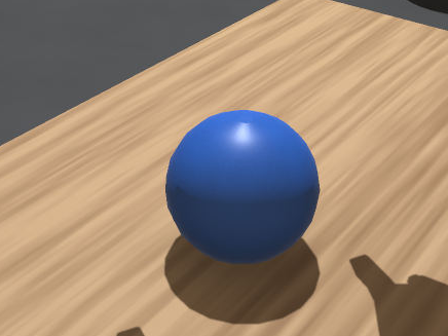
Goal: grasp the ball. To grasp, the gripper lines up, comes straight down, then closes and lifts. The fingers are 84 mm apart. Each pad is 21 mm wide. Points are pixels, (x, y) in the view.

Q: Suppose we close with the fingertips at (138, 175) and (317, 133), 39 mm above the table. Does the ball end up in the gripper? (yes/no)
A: yes
